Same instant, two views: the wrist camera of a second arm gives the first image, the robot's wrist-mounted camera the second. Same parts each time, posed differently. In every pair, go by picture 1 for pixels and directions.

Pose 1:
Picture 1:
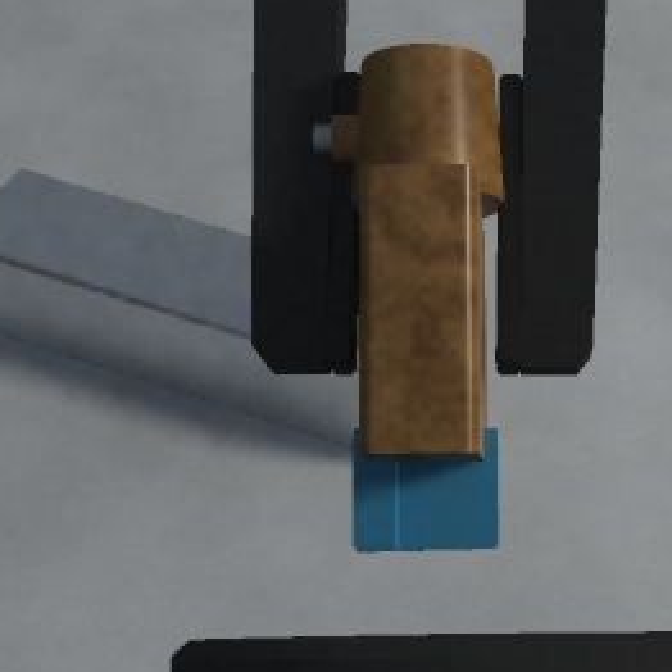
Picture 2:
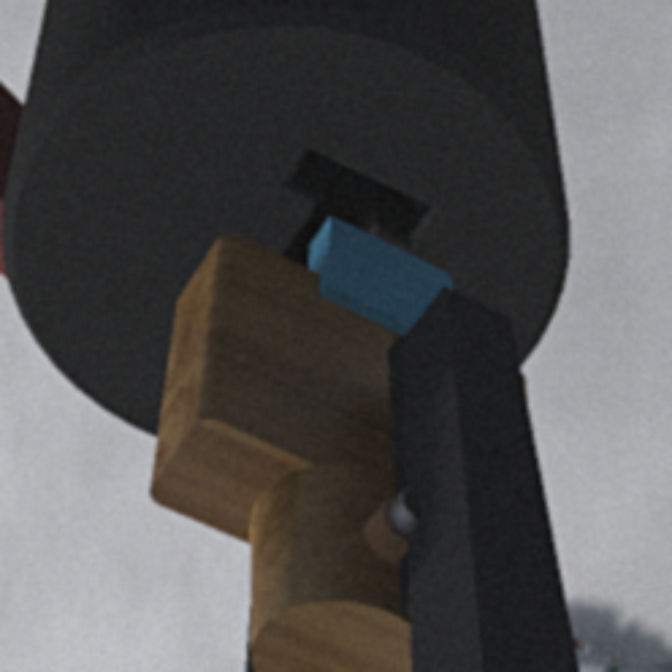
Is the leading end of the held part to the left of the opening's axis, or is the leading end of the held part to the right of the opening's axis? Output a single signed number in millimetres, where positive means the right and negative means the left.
0
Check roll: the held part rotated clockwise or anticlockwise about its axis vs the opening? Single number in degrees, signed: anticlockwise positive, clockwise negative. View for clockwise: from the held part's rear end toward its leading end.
0
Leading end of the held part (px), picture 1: (429, 550)
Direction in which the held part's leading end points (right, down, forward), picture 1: [0.03, 0.98, -0.17]

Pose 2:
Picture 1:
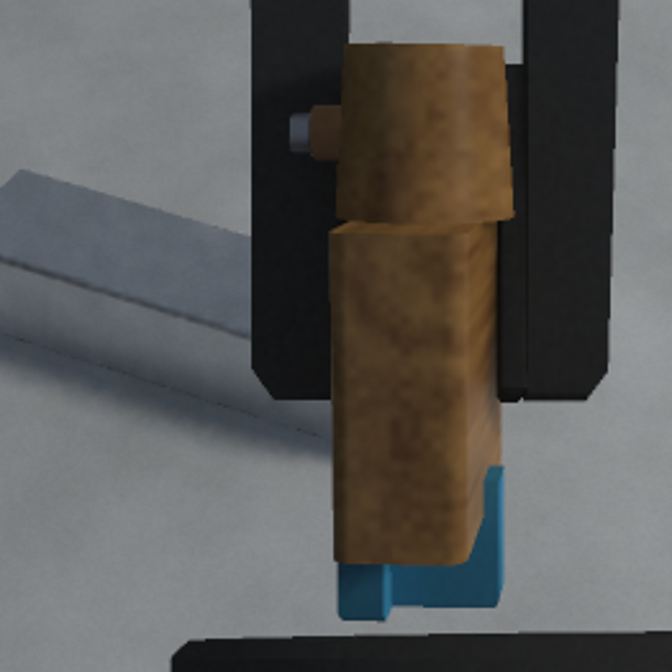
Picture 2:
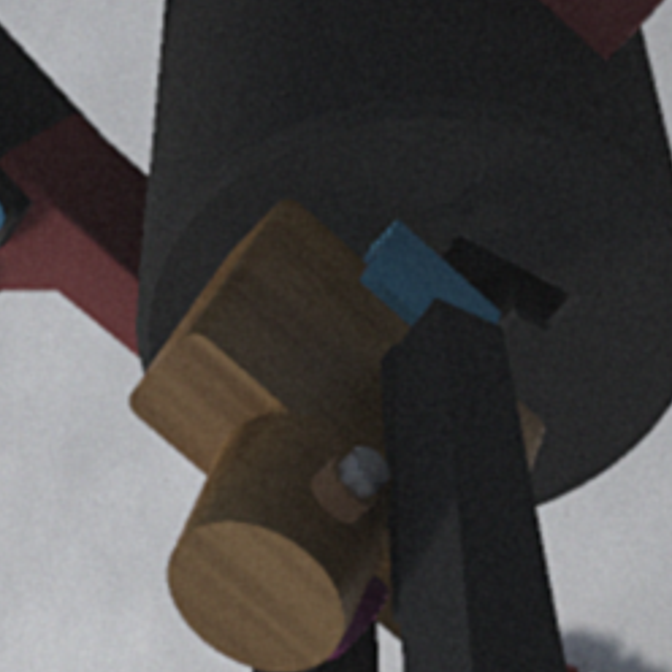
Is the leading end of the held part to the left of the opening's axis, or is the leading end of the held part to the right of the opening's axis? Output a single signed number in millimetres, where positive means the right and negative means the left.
0
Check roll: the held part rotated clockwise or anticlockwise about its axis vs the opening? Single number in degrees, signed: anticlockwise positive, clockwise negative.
-4
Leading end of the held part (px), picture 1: (427, 597)
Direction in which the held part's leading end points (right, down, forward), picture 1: [-0.01, 0.99, 0.13]

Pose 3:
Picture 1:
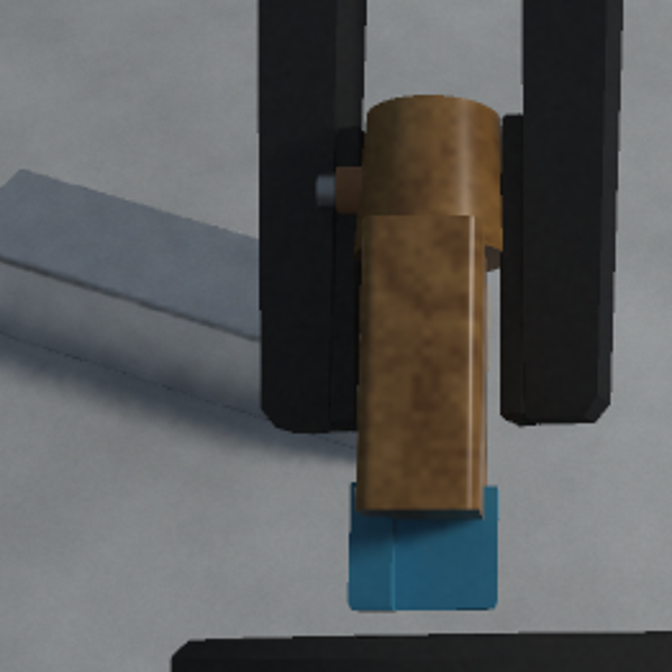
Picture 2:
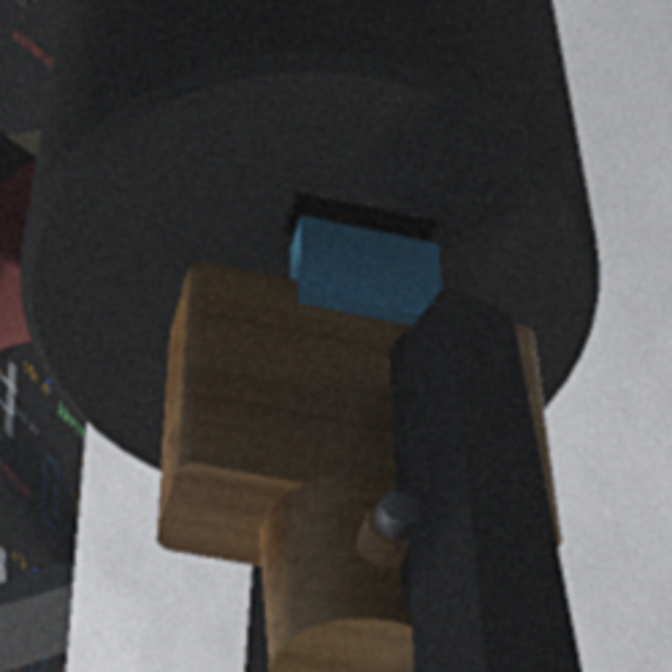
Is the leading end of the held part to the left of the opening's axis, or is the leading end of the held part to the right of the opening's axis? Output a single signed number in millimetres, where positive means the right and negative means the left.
0
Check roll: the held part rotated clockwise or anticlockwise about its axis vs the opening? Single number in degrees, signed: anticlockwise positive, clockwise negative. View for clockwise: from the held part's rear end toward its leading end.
0
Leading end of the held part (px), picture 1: (426, 610)
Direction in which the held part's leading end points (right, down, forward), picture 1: [0.01, 0.98, -0.22]

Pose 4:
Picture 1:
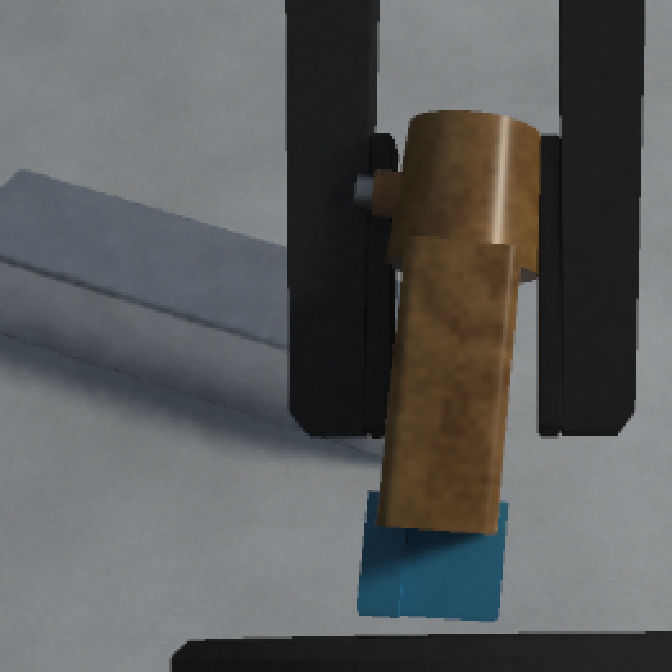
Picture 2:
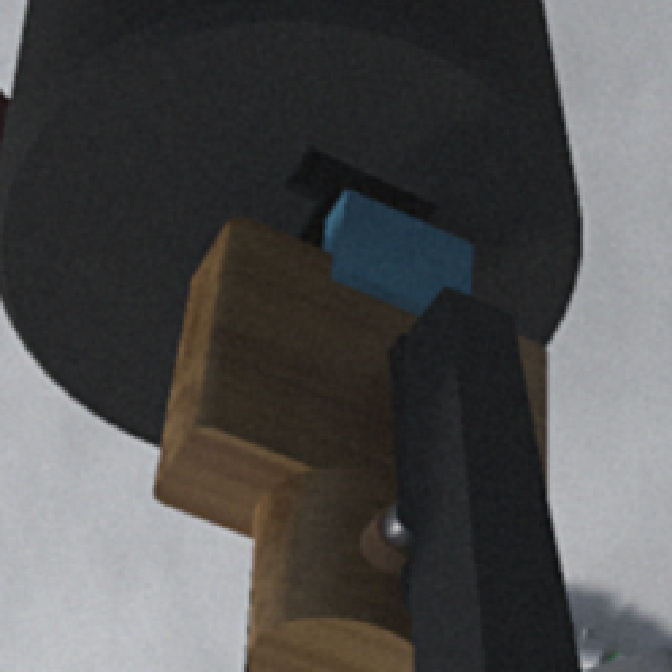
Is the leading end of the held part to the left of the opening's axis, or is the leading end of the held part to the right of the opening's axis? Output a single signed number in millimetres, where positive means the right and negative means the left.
0
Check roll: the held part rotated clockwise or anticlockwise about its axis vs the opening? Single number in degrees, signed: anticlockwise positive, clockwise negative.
3
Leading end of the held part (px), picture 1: (428, 615)
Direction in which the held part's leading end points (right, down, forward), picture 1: [-0.08, 0.98, -0.16]
